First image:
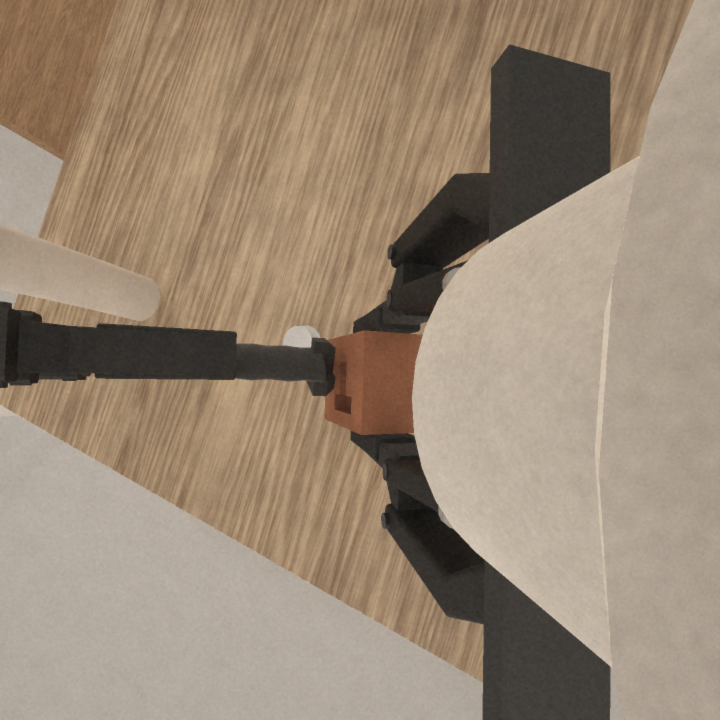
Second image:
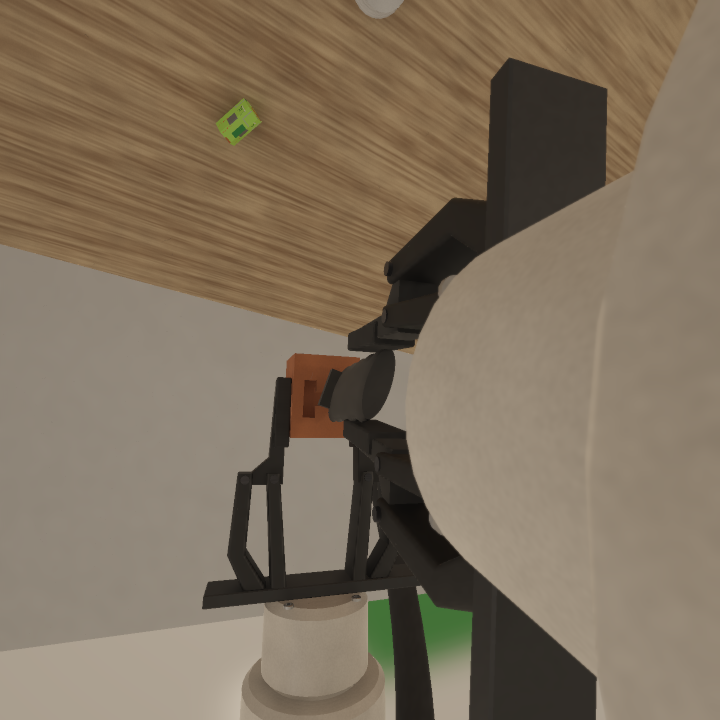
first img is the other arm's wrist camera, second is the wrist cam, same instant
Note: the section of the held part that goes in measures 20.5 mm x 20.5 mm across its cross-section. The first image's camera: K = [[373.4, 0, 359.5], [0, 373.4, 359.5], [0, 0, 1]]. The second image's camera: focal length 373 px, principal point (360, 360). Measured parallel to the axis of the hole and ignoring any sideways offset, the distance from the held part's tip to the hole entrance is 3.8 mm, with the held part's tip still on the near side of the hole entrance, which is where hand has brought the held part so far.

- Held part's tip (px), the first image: (332, 364)
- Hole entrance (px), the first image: (342, 386)
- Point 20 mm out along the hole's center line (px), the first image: (295, 386)
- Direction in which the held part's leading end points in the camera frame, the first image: [0.95, 0.05, 0.30]
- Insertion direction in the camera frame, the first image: [0.93, 0.04, 0.37]
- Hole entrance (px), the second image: (322, 399)
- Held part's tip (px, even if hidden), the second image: (339, 394)
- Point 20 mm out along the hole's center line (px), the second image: (328, 400)
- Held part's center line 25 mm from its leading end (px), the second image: (351, 390)
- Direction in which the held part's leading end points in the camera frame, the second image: [-0.29, 0.15, 0.95]
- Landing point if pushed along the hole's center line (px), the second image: (338, 394)
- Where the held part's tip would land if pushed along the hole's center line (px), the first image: (340, 364)
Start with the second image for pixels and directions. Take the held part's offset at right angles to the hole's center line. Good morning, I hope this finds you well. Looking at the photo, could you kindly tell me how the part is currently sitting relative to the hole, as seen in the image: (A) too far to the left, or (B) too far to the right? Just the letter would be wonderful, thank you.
B
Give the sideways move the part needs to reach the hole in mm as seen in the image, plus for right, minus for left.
-9.3 mm
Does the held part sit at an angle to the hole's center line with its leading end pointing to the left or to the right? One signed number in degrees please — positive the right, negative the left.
-1
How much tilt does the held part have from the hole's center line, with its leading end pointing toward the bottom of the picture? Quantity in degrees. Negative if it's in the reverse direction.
+4
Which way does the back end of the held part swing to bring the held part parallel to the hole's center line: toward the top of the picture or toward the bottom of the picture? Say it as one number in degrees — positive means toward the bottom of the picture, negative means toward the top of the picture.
+4
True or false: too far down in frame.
False
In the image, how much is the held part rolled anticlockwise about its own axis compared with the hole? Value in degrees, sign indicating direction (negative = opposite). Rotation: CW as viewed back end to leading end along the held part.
-18
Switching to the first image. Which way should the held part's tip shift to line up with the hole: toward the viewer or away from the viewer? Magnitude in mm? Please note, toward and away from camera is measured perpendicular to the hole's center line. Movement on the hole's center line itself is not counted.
3.2 mm toward
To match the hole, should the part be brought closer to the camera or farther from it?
Closer
